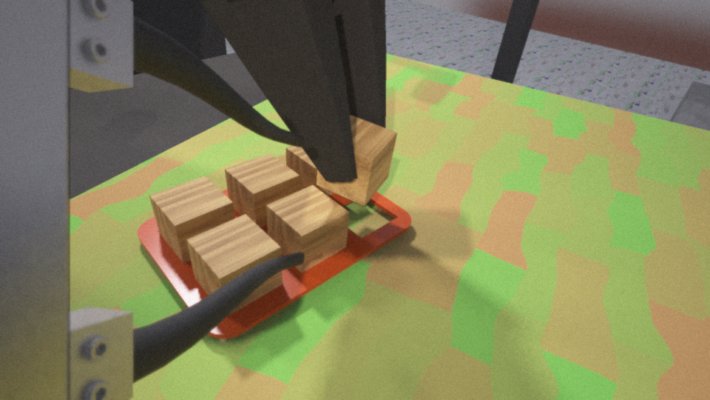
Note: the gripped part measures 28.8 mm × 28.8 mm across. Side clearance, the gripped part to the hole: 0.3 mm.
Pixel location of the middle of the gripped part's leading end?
(353, 181)
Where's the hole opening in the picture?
(362, 213)
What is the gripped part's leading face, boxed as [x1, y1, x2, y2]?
[316, 158, 387, 206]
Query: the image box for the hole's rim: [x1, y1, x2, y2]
[326, 193, 398, 238]
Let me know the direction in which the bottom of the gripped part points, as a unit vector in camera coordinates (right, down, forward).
[-0.11, 0.74, 0.66]
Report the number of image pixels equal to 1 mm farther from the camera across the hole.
1.1
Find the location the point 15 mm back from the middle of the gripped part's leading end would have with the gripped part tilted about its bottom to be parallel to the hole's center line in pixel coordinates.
(355, 157)
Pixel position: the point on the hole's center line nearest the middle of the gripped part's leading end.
(366, 181)
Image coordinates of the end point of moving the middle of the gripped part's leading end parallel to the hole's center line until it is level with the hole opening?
(350, 213)
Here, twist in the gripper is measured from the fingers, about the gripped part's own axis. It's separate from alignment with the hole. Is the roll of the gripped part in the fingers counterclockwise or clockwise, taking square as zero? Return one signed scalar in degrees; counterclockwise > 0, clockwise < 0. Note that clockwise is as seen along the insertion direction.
-2
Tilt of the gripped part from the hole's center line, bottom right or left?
left
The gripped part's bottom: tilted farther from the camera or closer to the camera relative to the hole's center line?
farther
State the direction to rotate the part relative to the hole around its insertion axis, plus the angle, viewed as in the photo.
clockwise, 19°
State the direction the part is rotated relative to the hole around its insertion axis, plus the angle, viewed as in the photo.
counterclockwise, 19°
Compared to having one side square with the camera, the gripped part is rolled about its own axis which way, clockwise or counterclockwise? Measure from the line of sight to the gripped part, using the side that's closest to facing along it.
clockwise
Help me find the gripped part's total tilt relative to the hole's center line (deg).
5
